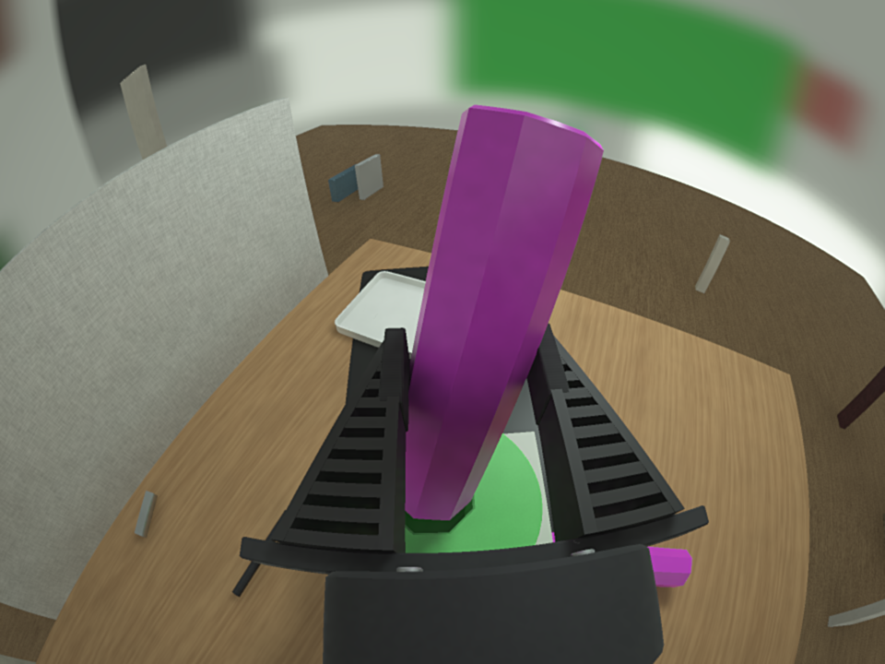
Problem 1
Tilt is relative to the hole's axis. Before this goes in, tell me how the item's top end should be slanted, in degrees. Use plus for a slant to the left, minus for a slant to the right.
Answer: +15°
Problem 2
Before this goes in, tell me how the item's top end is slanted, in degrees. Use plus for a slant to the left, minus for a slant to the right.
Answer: -15°
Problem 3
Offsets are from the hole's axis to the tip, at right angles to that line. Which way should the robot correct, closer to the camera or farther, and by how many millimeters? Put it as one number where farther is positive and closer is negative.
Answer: -1.3 mm
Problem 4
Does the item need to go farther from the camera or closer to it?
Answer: Closer to the camera, by 1.3 mm.
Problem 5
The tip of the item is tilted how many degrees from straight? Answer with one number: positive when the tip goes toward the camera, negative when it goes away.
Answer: +15°
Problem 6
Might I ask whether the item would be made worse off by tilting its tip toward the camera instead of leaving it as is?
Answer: Yes
